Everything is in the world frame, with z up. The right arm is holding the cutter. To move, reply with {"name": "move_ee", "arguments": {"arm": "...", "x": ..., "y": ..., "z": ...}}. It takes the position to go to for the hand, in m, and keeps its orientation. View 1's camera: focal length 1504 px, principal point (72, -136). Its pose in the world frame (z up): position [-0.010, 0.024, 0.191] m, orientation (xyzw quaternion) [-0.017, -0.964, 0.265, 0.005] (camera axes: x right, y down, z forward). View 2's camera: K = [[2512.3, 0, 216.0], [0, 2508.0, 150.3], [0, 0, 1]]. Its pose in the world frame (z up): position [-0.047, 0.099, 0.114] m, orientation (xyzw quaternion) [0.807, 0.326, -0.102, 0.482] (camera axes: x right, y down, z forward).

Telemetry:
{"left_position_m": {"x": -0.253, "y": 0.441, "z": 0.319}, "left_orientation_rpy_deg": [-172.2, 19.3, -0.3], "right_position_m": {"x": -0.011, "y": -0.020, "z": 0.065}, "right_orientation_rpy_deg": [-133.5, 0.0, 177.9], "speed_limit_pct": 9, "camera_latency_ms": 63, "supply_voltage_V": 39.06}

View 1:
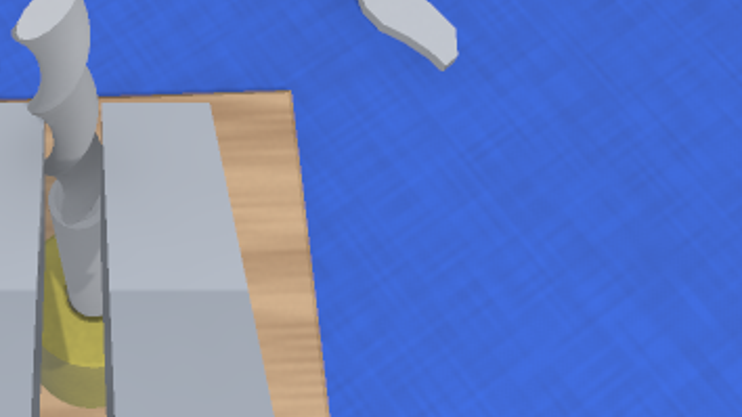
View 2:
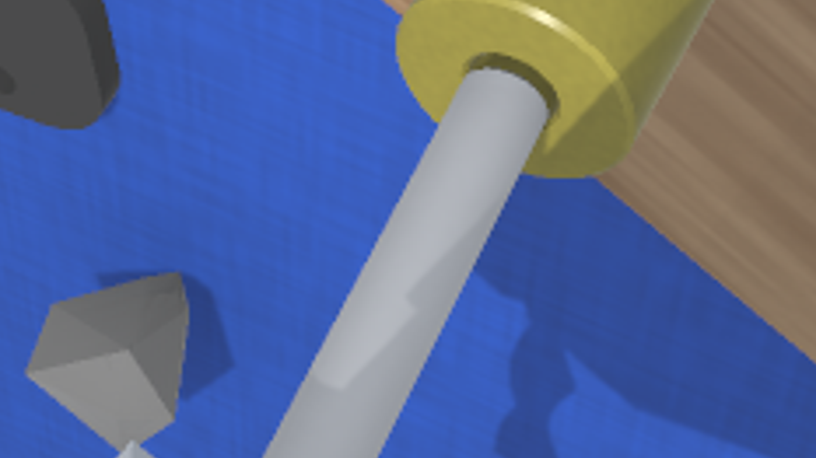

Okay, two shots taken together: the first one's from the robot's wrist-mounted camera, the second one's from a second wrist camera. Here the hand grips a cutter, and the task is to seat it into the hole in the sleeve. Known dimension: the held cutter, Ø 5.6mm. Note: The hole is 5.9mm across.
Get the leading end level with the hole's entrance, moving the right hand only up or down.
{"name": "move_ee", "arguments": {"arm": "right", "x": -0.011, "y": -0.020, "z": 0.065}}
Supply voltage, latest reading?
39.06 V
